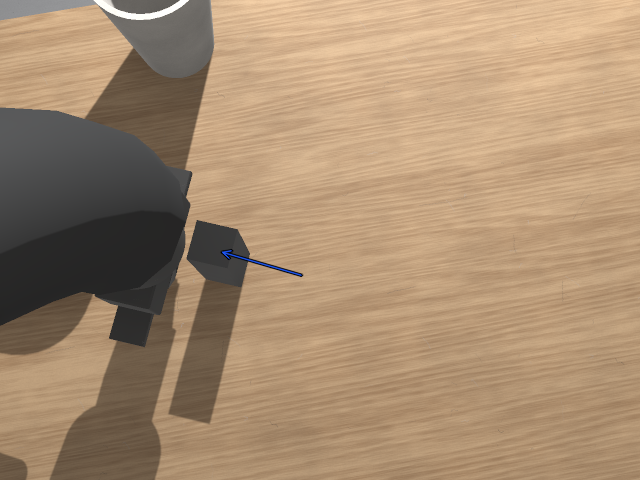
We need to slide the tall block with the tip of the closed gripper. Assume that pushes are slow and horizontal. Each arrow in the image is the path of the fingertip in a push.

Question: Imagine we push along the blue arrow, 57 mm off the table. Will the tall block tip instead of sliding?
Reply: Yes
